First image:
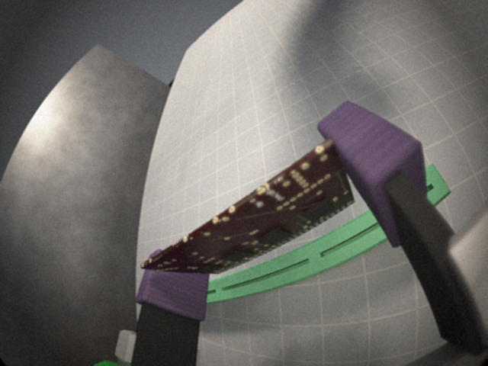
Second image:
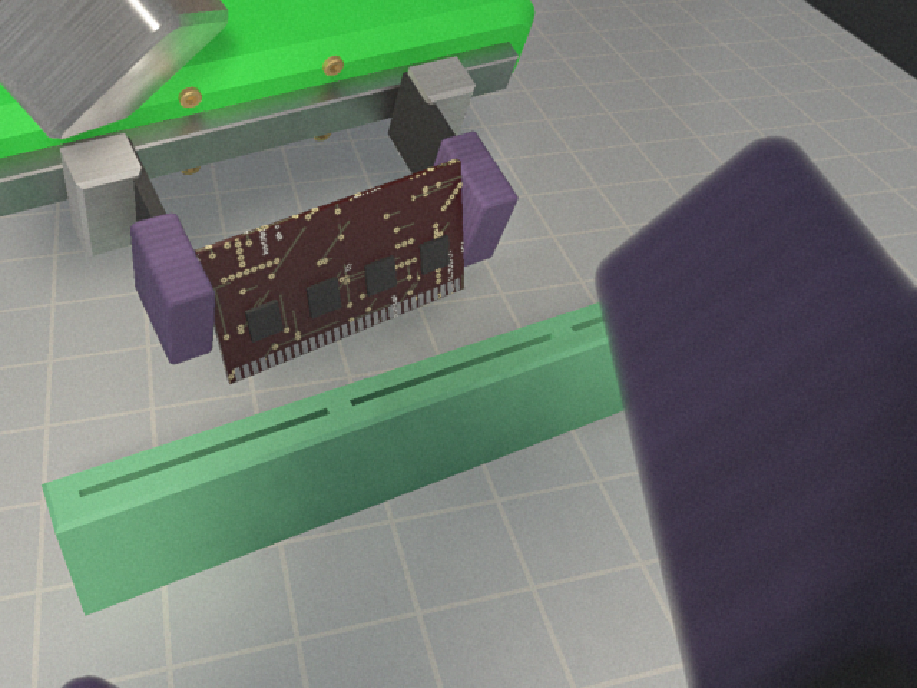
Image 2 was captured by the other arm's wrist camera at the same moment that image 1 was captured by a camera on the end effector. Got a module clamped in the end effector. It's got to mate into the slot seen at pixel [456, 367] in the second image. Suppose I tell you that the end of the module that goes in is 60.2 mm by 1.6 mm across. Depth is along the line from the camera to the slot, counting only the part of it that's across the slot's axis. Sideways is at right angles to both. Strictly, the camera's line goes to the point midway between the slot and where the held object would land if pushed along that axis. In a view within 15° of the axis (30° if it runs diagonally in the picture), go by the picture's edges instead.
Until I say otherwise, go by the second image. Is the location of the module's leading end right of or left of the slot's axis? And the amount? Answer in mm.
26 mm left
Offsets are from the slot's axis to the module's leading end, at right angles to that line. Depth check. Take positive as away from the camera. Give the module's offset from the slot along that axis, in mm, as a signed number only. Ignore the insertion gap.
-20
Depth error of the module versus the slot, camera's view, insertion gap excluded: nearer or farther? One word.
nearer
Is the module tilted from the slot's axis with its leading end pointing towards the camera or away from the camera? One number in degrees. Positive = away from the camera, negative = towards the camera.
2
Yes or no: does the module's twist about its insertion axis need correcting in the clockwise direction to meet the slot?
Yes
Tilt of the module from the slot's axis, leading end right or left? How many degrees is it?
3° right
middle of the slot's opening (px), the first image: (259, 279)
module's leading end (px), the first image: (278, 245)
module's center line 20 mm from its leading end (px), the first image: (245, 239)
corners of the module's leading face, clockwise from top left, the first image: (219, 269), (350, 199), (352, 203), (220, 273)
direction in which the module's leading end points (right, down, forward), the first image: [0.59, 0.37, 0.71]
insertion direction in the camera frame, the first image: [0.64, 0.33, 0.69]
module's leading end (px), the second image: (351, 332)
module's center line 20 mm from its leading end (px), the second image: (342, 263)
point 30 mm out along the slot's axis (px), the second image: (460, 276)
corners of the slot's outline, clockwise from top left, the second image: (350, 400), (550, 333), (555, 338), (353, 405)
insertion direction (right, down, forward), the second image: [-0.03, 0.77, 0.64]
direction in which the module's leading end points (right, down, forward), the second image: [0.02, 0.74, 0.67]
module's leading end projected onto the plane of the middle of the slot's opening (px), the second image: (356, 421)
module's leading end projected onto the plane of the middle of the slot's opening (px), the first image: (307, 246)
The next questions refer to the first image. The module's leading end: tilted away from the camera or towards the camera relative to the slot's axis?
away
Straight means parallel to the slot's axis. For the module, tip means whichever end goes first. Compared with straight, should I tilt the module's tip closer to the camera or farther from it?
Closer to the camera.
